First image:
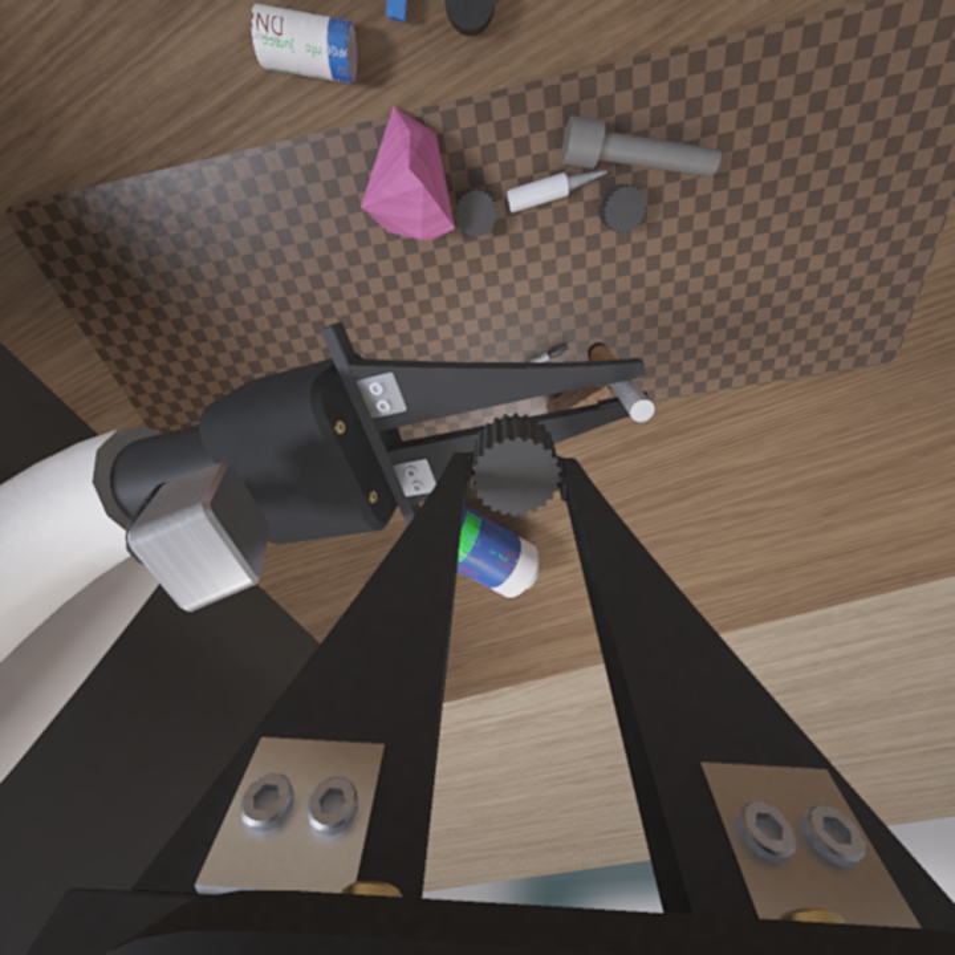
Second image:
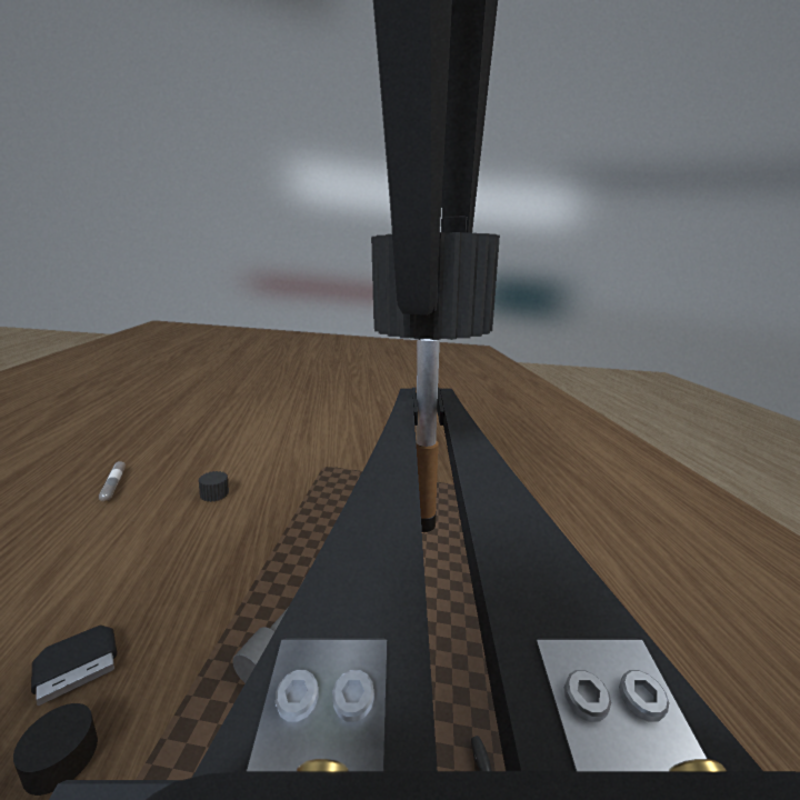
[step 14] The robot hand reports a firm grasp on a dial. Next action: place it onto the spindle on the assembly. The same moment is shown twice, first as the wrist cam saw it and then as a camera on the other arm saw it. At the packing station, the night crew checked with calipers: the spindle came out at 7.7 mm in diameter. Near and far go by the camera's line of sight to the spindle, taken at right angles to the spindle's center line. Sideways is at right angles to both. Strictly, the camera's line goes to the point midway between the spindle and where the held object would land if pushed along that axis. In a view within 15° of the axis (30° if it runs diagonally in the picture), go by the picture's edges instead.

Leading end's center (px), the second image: [432, 328]
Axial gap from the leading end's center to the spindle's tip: 11.2 mm

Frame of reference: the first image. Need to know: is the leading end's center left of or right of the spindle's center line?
Left
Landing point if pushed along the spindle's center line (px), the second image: [431, 375]

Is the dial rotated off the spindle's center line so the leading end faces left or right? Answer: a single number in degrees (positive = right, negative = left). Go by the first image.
0
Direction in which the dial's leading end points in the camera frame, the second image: [0.01, 0.94, 0.34]
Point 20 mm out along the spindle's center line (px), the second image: [430, 278]
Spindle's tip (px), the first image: [642, 411]
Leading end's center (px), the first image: [513, 450]
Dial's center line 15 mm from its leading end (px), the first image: [515, 471]
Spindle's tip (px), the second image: [428, 338]
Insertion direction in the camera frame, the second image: [0.00, 0.94, 0.35]
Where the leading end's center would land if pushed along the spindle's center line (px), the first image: [512, 436]
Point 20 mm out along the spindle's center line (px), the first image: [660, 435]
